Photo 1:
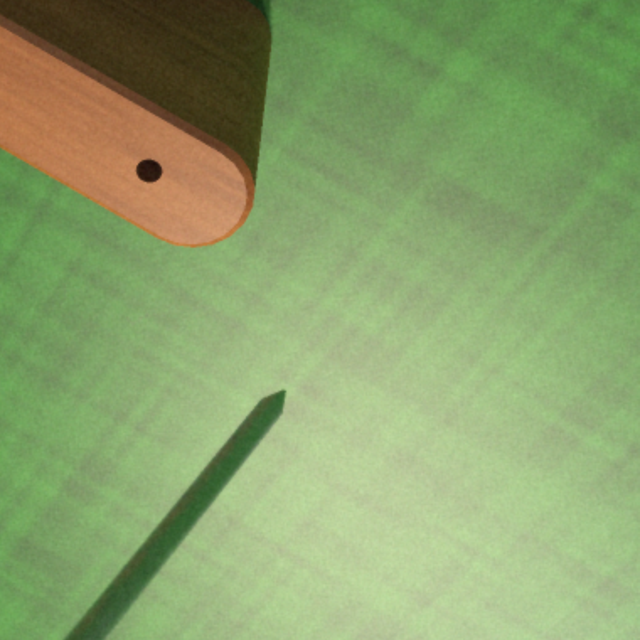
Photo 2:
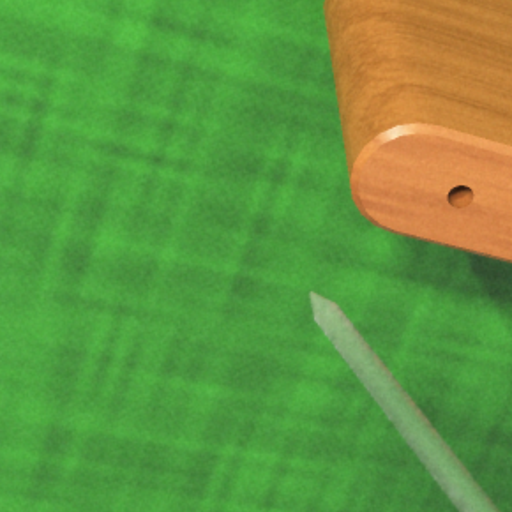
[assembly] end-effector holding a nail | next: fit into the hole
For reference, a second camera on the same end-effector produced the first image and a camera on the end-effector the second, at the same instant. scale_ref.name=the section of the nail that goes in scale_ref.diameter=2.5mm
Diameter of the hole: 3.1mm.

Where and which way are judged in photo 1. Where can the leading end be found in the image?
x=284, y=391

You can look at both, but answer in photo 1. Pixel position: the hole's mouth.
x=149, y=170

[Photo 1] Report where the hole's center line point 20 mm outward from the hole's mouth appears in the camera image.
x=128, y=252

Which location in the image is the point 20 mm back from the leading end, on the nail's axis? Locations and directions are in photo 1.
x=204, y=490

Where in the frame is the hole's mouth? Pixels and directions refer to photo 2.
x=460, y=196

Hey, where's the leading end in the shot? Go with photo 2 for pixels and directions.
x=311, y=293

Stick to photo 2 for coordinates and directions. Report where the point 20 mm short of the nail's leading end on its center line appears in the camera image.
x=400, y=408

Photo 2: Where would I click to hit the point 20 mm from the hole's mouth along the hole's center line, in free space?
x=486, y=292

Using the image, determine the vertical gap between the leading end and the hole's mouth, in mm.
28.3

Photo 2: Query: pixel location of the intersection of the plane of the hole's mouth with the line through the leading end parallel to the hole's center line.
x=297, y=150

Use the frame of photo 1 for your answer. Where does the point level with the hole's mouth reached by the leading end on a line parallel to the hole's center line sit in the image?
x=292, y=256

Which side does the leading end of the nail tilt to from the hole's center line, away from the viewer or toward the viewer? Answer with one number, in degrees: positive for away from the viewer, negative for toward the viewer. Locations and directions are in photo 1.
1

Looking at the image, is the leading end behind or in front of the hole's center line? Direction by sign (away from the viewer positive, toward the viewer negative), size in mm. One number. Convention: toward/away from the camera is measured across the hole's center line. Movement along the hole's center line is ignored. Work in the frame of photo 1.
8.6

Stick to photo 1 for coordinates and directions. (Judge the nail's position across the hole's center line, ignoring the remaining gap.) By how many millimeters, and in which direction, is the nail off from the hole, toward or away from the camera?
8.6 mm away from the camera

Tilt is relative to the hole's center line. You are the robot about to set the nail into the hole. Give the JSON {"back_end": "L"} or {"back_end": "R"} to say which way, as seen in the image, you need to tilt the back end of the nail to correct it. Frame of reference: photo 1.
{"back_end": "R"}

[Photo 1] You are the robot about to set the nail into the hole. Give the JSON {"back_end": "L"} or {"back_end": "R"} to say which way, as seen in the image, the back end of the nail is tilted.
{"back_end": "L"}

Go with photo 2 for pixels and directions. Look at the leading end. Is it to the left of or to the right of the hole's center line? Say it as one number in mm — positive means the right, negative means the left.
-16.9

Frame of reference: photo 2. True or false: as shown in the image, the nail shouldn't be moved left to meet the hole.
True
